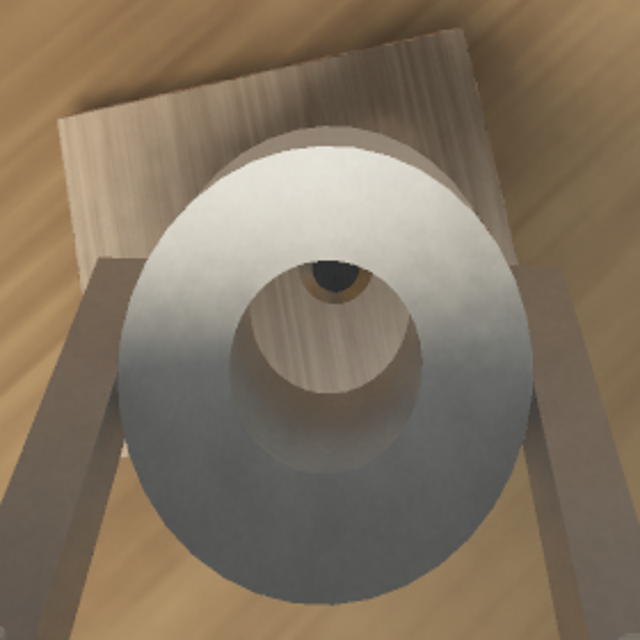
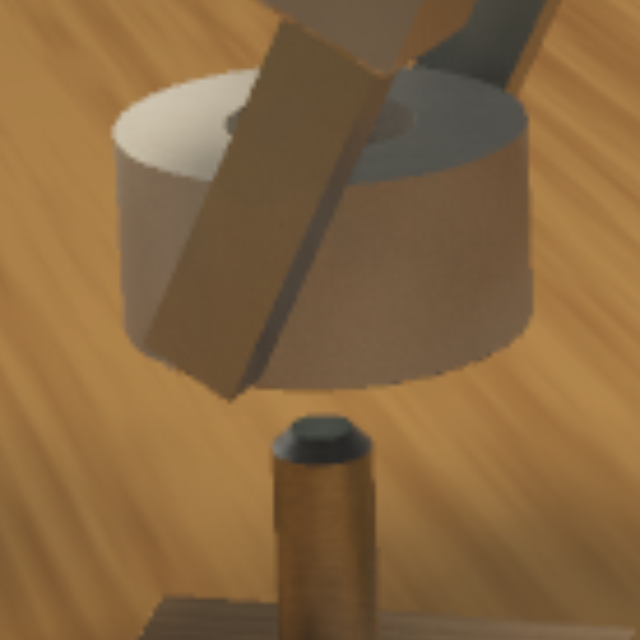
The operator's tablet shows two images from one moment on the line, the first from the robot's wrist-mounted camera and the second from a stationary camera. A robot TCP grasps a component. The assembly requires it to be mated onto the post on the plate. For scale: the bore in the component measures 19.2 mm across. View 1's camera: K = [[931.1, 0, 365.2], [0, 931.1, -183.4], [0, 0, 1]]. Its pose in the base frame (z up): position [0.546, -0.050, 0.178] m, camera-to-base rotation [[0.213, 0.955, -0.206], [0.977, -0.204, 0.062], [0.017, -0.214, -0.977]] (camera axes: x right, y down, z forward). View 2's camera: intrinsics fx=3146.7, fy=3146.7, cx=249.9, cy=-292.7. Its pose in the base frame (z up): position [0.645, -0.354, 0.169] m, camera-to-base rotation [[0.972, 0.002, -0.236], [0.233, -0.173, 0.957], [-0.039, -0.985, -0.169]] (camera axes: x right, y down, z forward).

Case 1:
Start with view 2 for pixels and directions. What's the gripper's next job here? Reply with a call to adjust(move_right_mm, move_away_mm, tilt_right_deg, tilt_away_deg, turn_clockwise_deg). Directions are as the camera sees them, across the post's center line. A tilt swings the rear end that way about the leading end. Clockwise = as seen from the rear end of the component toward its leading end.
adjust(-1.1, 1.0, 0, 0, 0)
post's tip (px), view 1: [335, 266]
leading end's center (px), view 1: [330, 305]
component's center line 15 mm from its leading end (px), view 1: [327, 346]
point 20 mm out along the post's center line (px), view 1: [333, 311]
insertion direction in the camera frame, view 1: [-0.02, 0.21, 0.98]
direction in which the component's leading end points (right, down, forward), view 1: [-0.02, 0.22, 0.98]
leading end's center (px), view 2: [327, 314]
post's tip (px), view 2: [321, 426]
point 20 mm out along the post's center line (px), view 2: [314, 238]
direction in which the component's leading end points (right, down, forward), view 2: [0.04, 0.99, 0.17]
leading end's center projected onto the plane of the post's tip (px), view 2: [332, 430]
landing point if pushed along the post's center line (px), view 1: [331, 277]
